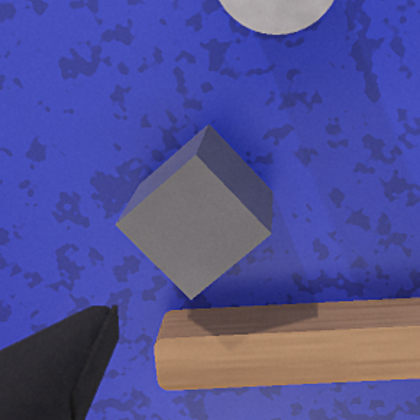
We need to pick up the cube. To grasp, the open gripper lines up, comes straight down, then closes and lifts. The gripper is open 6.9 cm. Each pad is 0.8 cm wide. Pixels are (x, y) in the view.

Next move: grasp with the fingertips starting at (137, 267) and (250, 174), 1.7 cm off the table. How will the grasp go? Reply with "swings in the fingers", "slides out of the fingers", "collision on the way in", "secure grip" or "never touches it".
secure grip
